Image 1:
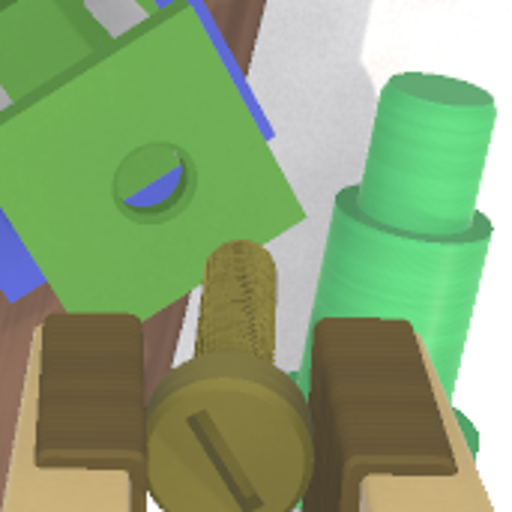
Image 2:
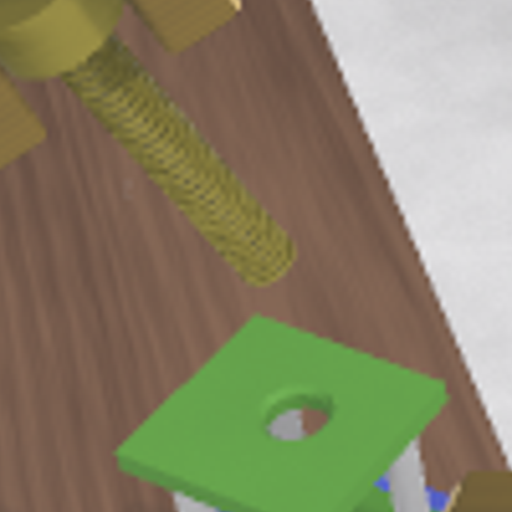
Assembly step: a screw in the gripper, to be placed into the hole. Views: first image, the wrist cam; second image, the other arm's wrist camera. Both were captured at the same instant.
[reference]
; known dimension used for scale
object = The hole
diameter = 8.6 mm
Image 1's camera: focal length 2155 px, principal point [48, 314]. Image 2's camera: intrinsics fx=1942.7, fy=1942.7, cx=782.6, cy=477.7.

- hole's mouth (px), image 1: [155, 183]
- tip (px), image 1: [240, 273]
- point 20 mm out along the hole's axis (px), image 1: [209, 250]
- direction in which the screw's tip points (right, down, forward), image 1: [0.11, -0.36, 0.93]
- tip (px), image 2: [269, 262]
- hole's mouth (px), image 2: [295, 412]
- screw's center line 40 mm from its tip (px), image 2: [71, 36]
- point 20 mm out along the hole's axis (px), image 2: [266, 301]
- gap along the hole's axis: 25.8 mm
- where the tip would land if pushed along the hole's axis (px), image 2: [306, 408]
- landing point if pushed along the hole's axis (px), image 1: [167, 184]
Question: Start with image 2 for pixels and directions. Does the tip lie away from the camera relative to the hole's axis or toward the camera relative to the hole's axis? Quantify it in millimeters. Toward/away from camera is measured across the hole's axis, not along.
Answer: away, 0.2 mm
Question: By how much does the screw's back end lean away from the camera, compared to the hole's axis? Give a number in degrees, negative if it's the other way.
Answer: -1
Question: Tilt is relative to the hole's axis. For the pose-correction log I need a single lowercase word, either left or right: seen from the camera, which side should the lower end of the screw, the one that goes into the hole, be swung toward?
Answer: left
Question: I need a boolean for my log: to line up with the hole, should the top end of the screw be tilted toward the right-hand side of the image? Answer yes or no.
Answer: yes
